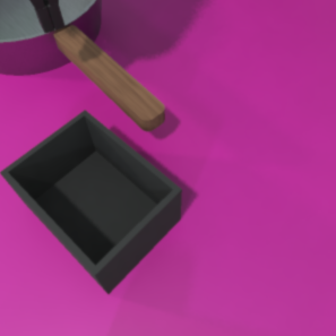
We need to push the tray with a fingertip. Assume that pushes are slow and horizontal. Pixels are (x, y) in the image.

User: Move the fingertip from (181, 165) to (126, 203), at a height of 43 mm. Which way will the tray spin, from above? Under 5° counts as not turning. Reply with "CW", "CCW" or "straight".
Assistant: CW
